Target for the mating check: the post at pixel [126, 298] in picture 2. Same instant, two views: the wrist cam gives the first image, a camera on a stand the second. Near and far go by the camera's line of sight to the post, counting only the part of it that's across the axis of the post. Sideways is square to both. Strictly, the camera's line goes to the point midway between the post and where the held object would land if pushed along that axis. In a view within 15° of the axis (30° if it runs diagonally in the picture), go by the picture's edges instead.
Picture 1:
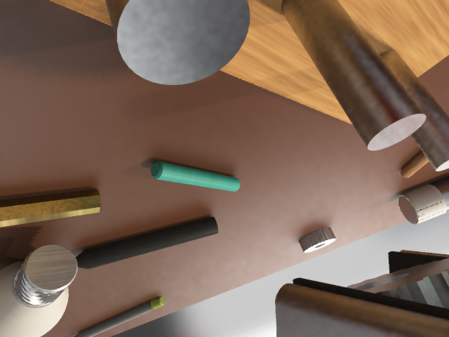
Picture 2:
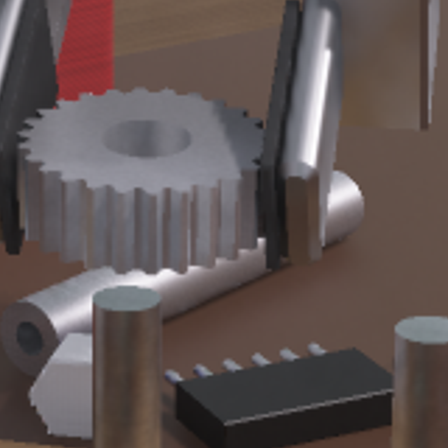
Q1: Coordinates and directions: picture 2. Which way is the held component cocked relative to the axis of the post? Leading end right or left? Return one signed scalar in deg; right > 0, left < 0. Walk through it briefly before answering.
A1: Leading end at (144, 217)
10 mm back along its center line: (146, 144)
If it were straight, that would be at (145, 140)
The difference has a component of 1.1 px right
At about 8.19 px/mm, that's 1.1 / 8.19 = 0.1 mm
Its rear end leans asin(0.1 / 10) = 1° that way, so its leading end points left
Final answer: -1
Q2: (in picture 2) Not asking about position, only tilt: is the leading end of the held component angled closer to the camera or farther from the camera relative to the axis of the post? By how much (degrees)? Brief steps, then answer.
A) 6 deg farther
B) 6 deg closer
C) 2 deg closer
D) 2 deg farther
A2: If it were straight, the held component would be seen about 70° from end-on
It's seen about 64° from end-on
Its rear end leans 70 - 64 = 6° closer to the camera, so its leading end points farther from the camera
Final answer: A
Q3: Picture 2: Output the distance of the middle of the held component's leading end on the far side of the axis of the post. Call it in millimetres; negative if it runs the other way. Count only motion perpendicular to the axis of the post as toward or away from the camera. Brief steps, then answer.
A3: Picture 2: leading end at (144, 217), post at (126, 298)
Picture 1: leading end at (376, 283), post at (396, 133)
Let g be the gap along the axis, d the offset away from picture 2's camera, and s the offset to the right in picture 2
s ≈ 2.3 mm
In picture 2 it looks 10.0 mm out along the axis: 0.93 g + 0.37 d = 10.0
In picture 1 it looks -16.2 mm across the axis (right is positive): 0.9 d + 0.44 s = -16.2
Solving: g = 18.4 mm, d = -19.1 mm
Final answer: -19.1
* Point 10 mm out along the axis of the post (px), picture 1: (435, 189)
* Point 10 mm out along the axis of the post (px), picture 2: (126, 227)
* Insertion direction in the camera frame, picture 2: [-0.03, 0.95, 0.32]
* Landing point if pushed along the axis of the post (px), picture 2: (144, 354)
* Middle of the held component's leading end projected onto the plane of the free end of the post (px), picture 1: (327, 192)
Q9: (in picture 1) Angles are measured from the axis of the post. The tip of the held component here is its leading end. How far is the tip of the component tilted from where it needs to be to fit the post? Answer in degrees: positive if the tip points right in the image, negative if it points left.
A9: +5°
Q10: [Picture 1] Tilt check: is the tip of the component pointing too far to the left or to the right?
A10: right
